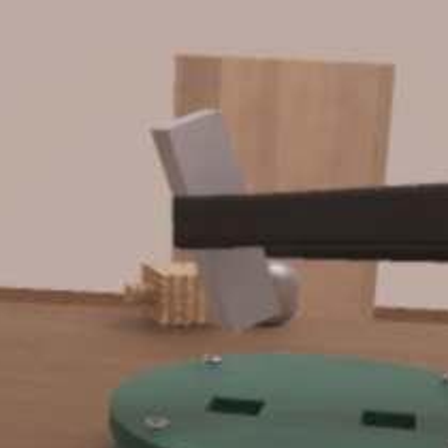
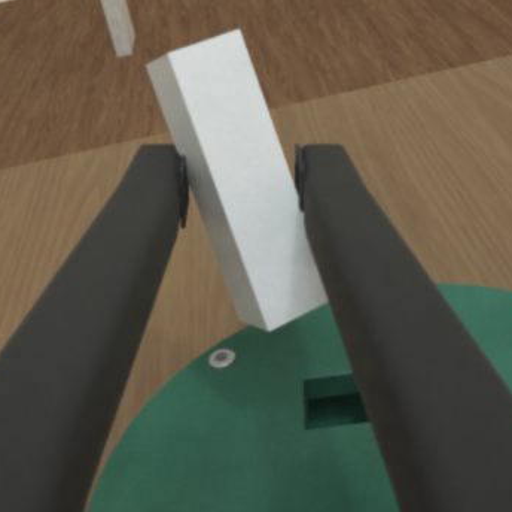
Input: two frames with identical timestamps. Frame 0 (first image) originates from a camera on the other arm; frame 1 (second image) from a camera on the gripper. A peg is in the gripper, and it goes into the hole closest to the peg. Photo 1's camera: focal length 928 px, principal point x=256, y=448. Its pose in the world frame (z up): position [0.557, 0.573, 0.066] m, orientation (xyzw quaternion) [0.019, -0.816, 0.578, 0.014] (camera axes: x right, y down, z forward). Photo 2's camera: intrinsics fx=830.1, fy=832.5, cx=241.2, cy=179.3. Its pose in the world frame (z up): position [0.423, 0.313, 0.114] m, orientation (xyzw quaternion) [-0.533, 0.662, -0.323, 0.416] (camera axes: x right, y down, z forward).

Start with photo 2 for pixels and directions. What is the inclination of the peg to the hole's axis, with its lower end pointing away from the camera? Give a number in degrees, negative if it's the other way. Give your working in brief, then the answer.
If it were straight, the peg would be seen about 54° from end-on
It's seen about 74° from end-on
Its tail end leans 74 - 54 = 20° away from the camera, so its lower end points toward the camera
So: -20

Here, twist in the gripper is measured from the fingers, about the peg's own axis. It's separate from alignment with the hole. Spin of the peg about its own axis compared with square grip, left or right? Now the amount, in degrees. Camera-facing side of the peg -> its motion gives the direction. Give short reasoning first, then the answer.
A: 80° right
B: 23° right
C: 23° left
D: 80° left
Across its lower end, its midline runs from x=253, y=325 to x=316, y=294
Square in the fingers, that would run from x=250, y=322 to x=320, y=297
So it's rolled about 23° right
So: B

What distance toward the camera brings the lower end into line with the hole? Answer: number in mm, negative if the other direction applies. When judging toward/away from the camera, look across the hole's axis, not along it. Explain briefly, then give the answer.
Photo 2: lower end at x=285, y=309, hole at x=338, y=397
Photo 1: lower end at x=247, y=318, hole at x=234, y=405
Let g be the gap along the axis, d the offset away from photo 2's camera, and s the offset to the right in photo 2
s ≈ -7.1 mm
In photo 2 it looks 18.7 mm out along the axis: 0.74 g + 0.67 d + 0.02 s = 18.7
In photo 1 it looks 2.7 mm across the axis (right is positive): -1.0 d + 0.05 s = 2.7
Solving: g = 28.2 mm, d = -3.1 mm
So: -3.1

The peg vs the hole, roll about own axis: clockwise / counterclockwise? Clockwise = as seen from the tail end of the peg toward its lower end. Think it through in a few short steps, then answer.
Across its lower end, its midline runs from x=253, y=325 to x=316, y=294
Matched to the hole, that would run from x=250, y=320 to x=320, y=299
So it's rolled about 32° counterclockwise
So: Counterclockwise

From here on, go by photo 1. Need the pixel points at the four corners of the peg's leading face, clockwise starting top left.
x=214, y=323, x=260, y=303, x=282, y=312, x=233, y=333

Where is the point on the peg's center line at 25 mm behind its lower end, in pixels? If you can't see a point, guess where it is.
x=221, y=233

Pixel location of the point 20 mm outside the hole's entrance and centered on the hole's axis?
x=237, y=340

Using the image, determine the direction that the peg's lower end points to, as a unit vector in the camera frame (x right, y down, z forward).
[0.29, 0.86, 0.42]

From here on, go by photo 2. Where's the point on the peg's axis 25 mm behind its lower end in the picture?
x=244, y=194

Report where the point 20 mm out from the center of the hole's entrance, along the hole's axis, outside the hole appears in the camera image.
x=324, y=325

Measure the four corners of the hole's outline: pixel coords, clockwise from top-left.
x=302, y=377, x=371, y=368, x=378, y=419, x=304, y=428

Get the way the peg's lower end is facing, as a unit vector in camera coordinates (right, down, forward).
[0.34, 0.93, 0.12]

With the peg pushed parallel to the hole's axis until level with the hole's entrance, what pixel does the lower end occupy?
x=309, y=413

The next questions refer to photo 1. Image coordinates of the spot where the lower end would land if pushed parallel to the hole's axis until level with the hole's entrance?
x=243, y=413

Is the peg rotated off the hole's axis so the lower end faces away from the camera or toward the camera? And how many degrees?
7° away

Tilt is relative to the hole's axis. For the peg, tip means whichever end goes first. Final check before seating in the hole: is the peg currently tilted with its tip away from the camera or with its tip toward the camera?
It is tilted with its tip 7° away from the camera.
